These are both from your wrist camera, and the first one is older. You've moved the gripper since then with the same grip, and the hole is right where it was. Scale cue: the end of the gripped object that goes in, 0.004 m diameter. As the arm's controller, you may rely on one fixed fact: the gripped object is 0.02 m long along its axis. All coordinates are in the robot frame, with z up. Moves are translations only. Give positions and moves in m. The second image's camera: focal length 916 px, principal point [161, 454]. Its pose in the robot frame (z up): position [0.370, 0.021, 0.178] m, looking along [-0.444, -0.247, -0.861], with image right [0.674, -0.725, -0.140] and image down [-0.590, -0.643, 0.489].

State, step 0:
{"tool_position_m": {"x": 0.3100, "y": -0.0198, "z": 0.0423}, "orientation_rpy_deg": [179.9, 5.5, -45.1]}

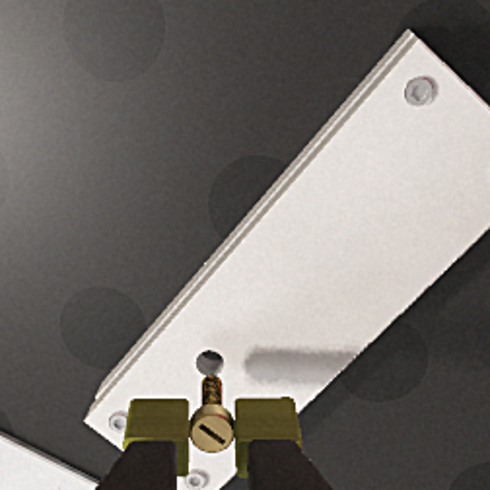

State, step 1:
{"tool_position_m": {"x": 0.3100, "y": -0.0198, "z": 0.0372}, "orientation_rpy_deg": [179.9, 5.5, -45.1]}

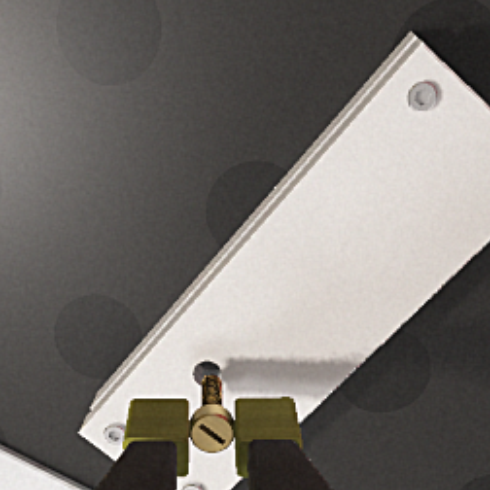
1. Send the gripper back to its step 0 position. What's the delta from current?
{"x": 0.0000, "y": 0.0000, "z": 0.0051}
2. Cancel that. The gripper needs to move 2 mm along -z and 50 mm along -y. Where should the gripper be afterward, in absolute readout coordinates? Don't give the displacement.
{"x": 0.3100, "y": -0.0698, "z": 0.0352}
